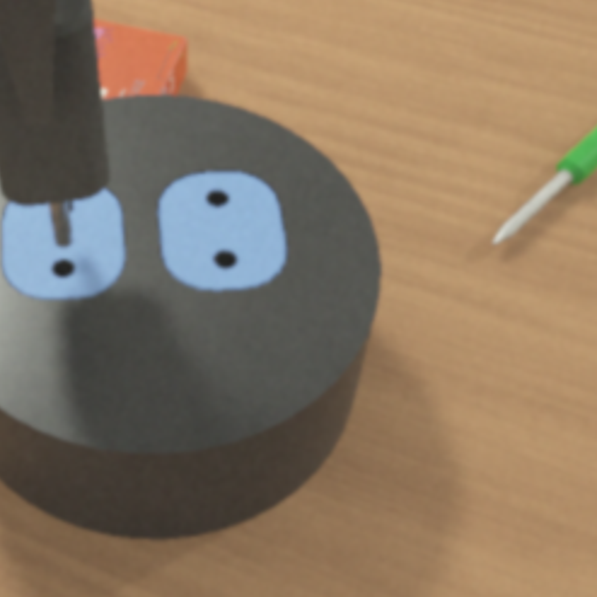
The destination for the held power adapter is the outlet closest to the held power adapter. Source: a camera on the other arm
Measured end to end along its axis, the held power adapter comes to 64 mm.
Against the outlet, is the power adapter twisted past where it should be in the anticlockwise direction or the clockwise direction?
anticlockwise

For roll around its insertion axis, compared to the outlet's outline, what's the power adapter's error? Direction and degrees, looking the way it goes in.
Counterclockwise 3°

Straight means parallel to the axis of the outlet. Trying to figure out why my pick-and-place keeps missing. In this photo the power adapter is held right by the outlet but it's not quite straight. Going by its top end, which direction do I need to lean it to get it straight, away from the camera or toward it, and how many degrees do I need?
Toward the camera, 3°

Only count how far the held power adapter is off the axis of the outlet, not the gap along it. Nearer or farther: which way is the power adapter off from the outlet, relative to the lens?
Nearer

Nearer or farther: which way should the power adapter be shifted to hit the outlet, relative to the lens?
Farther
